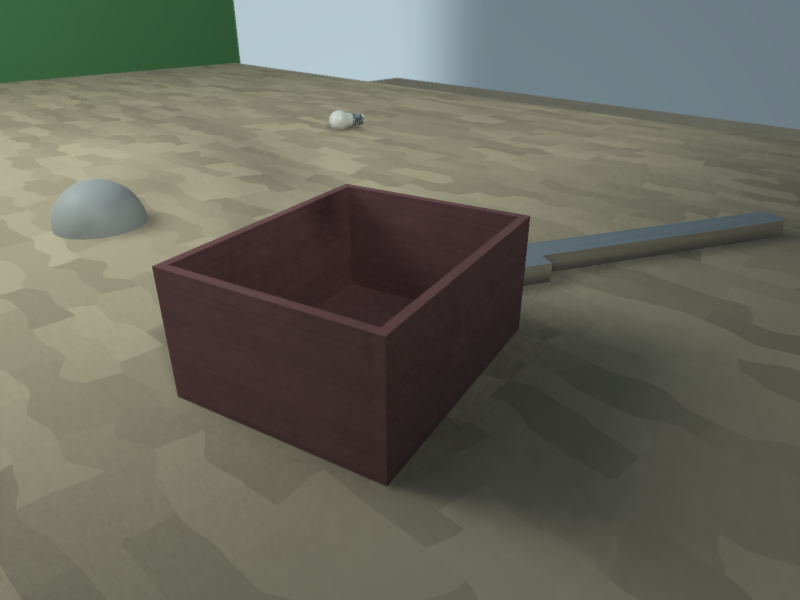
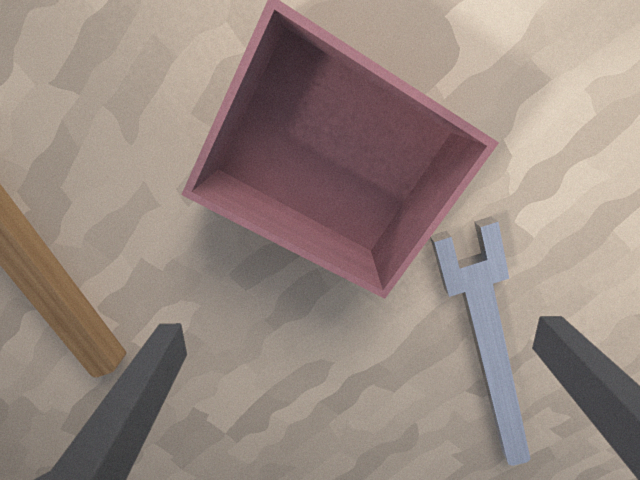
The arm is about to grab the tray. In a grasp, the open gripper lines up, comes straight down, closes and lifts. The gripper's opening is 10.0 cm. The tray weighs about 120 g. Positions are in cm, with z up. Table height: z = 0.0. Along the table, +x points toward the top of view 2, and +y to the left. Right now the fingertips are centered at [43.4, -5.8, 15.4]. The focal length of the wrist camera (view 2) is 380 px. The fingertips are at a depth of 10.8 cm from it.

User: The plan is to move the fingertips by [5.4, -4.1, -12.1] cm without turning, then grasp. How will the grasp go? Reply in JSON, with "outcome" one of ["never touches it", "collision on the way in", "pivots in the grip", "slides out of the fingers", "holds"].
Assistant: {"outcome": "holds"}
